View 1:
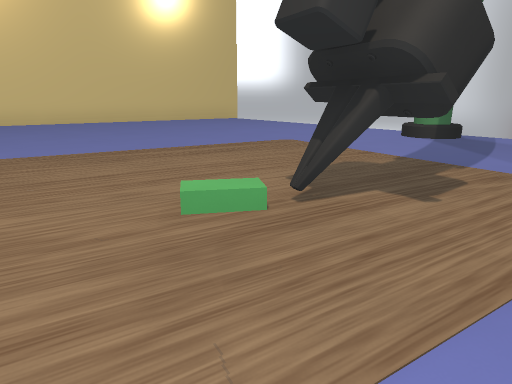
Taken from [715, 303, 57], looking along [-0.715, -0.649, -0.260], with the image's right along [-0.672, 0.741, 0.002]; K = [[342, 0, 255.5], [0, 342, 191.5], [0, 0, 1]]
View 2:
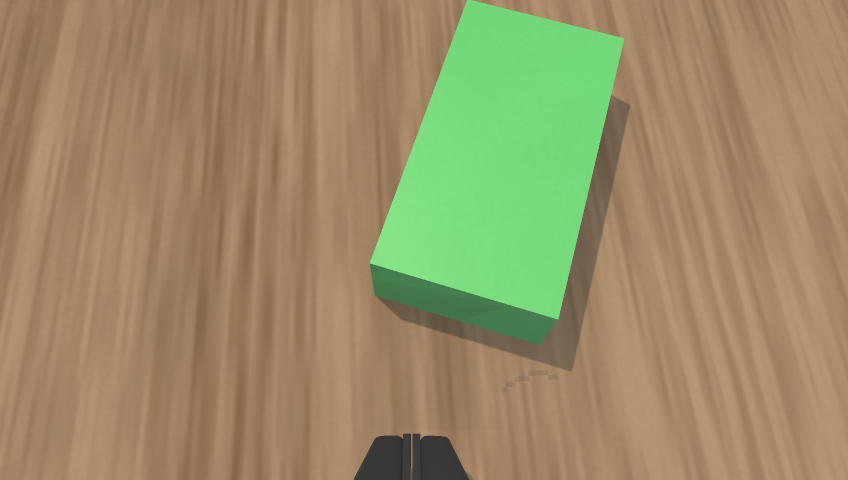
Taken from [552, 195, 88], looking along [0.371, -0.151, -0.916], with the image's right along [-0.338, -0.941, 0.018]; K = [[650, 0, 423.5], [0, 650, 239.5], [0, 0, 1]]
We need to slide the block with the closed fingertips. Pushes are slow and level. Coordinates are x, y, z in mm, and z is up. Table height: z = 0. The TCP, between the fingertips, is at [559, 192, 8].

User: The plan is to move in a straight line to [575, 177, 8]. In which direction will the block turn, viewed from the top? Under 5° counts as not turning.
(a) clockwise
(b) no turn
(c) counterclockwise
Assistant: b
